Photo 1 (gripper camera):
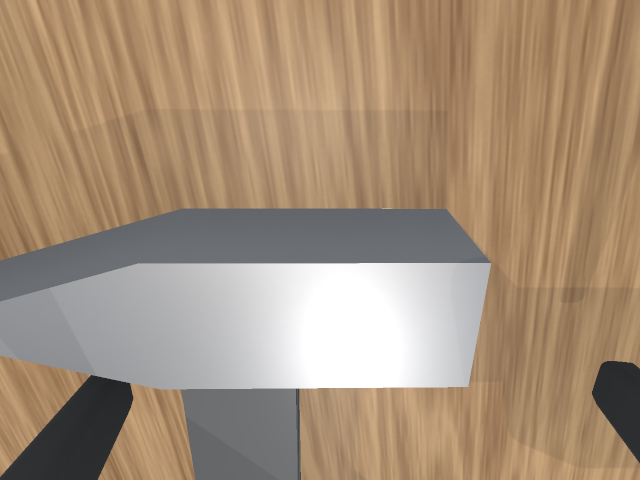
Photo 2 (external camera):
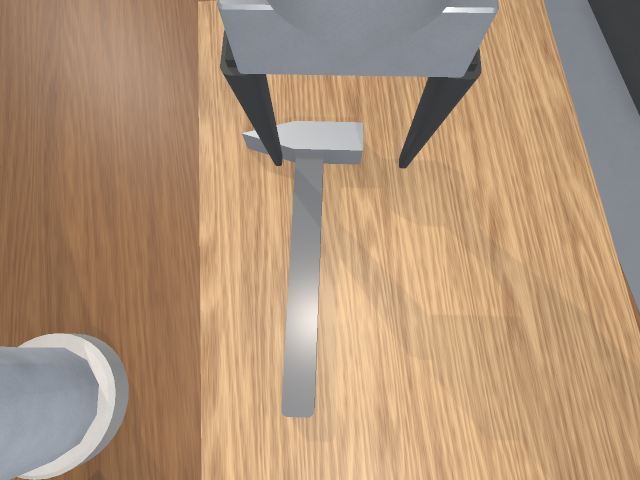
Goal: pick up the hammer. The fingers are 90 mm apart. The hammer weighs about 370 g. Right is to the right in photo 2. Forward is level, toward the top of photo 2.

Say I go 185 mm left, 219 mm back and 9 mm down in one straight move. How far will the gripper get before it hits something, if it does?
About 96 mm
